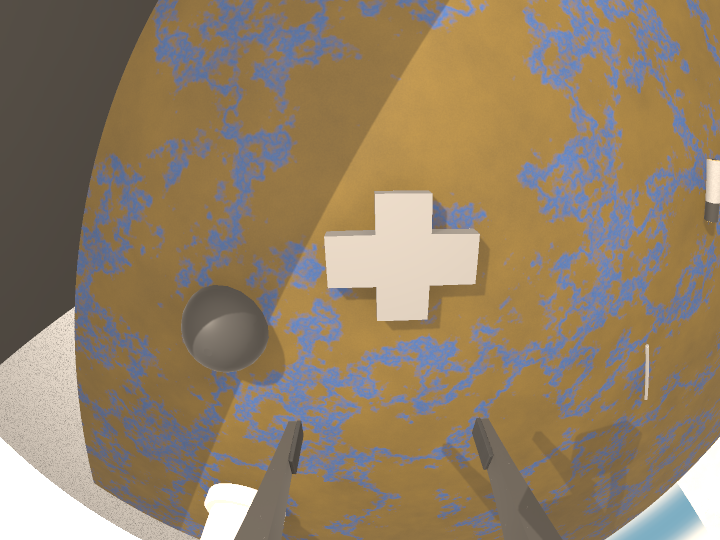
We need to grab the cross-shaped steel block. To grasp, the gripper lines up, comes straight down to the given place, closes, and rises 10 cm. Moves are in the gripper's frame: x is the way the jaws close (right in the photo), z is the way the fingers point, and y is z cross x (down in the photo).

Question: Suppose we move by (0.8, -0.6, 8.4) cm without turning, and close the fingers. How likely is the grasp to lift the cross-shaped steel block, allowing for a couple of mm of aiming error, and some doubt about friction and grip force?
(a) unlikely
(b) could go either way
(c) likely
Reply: c

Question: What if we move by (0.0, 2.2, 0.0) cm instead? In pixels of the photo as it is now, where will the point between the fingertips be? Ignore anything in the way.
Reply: (386, 462)

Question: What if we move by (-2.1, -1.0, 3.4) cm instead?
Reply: (339, 356)

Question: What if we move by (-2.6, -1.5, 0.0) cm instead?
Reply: (318, 401)

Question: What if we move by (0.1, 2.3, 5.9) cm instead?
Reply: (382, 377)
